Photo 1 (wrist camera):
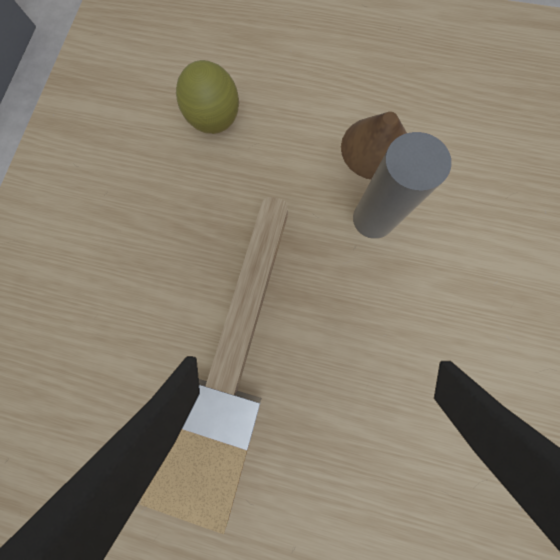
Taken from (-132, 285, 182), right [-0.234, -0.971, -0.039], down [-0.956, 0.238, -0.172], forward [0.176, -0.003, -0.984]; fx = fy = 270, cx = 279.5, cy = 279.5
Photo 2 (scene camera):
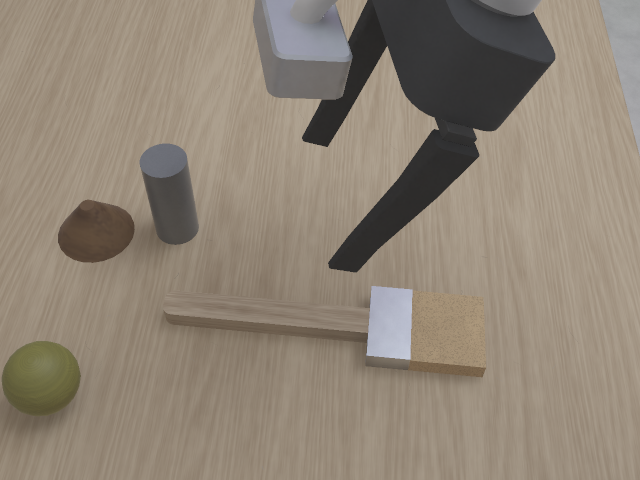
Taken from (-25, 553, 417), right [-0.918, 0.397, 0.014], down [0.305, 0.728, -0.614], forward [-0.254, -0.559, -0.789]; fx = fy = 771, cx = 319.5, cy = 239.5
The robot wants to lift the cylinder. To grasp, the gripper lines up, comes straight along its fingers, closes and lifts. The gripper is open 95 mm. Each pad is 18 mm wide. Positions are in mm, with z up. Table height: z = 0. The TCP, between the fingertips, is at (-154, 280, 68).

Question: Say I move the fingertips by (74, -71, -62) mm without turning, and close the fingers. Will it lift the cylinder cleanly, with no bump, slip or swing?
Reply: Yes.

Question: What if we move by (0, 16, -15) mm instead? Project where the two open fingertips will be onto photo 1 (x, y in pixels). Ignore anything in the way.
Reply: (176, 378) and (384, 382)

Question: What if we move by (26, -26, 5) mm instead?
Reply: (244, 298) and (484, 300)

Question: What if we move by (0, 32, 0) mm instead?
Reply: (121, 395) and (356, 400)

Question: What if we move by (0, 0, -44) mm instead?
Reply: (224, 362) and (394, 365)
